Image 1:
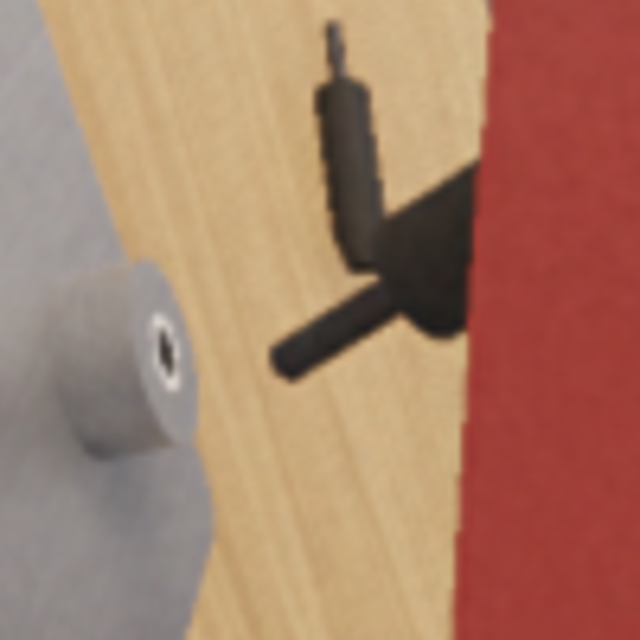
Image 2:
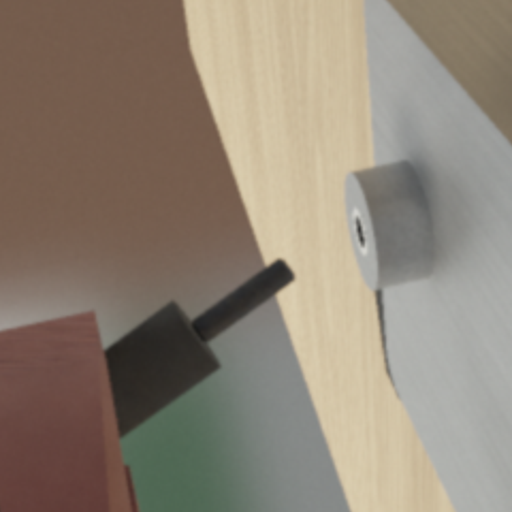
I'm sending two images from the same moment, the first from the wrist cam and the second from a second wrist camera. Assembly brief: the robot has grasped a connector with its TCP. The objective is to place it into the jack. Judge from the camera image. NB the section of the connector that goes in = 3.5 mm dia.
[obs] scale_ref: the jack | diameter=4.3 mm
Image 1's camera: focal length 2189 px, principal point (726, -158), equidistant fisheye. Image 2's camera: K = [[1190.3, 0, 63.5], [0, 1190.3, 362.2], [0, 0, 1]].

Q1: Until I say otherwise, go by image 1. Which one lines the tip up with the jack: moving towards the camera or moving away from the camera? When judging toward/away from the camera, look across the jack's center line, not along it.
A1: Away

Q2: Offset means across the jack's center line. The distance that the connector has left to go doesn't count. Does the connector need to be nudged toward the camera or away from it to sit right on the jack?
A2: Away from it

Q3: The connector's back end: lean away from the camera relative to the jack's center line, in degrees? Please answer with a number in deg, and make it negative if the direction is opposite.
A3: -18

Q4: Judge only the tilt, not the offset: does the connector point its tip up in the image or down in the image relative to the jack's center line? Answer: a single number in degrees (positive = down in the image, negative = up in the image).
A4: 17

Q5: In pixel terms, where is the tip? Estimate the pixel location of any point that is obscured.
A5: (279, 366)

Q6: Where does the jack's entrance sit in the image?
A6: (165, 352)

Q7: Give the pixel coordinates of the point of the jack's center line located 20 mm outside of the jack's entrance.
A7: (404, 301)

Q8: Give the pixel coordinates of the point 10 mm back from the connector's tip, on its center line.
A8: (375, 306)

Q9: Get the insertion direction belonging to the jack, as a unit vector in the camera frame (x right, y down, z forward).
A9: [-0.97, 0.23, 0.00]

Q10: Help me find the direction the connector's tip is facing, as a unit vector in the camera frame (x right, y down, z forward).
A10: [-0.80, 0.55, 0.24]

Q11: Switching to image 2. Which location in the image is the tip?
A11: (289, 267)

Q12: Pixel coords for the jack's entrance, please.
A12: (360, 231)

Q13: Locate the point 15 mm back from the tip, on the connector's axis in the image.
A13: (190, 338)

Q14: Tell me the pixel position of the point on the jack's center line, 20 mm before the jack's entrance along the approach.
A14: (204, 265)

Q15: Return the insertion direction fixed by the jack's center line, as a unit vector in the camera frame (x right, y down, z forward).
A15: [0.98, -0.21, -0.07]

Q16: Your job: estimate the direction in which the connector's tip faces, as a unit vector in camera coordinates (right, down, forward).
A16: [0.79, -0.58, -0.18]

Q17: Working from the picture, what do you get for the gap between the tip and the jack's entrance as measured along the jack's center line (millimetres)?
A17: 10

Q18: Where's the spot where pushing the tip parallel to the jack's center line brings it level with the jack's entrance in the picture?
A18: (372, 249)

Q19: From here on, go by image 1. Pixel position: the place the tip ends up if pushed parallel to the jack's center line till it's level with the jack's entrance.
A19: (155, 391)

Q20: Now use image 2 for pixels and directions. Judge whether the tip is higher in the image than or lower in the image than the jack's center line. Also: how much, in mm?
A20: 2 mm lower
